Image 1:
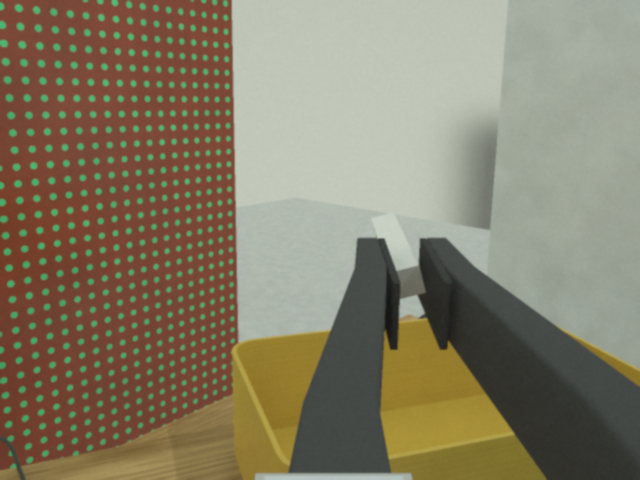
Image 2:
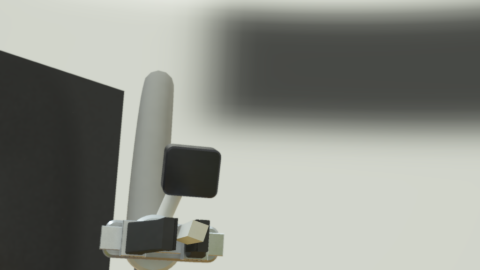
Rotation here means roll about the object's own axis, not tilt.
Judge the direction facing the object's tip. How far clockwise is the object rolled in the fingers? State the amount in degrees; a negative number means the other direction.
15.8
